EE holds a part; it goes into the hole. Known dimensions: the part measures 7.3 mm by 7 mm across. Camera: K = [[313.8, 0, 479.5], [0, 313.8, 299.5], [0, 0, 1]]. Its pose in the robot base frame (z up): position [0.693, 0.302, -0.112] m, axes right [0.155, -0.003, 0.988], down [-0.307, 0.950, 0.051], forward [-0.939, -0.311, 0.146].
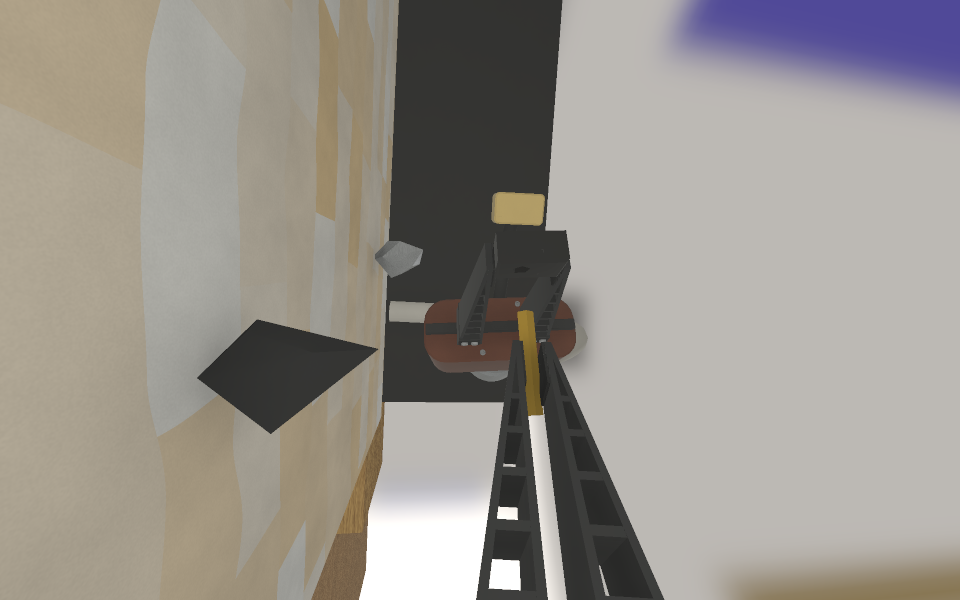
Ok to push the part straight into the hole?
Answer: Yes. It's lined up and straight, so slide it straight in.

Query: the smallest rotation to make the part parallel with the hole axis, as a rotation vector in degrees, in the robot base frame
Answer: [0, 0, 0]

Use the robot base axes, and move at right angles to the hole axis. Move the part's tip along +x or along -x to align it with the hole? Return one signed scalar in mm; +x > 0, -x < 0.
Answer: 0

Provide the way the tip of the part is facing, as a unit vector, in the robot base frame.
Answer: [0.00, -1.00, -0.05]

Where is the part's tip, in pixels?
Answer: (524, 312)

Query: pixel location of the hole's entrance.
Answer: (521, 269)

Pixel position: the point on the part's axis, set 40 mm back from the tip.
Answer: (533, 404)

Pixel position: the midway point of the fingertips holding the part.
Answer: (529, 353)

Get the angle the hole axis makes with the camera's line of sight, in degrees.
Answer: 67°

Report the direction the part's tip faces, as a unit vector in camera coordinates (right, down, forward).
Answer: [-0.04, -0.95, 0.30]

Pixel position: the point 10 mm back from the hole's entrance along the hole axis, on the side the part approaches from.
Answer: (522, 289)

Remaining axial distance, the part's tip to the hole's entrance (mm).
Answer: 21 mm

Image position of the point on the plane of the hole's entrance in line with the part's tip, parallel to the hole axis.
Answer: (520, 270)

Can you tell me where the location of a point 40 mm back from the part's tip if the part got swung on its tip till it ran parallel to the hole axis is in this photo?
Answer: (533, 404)
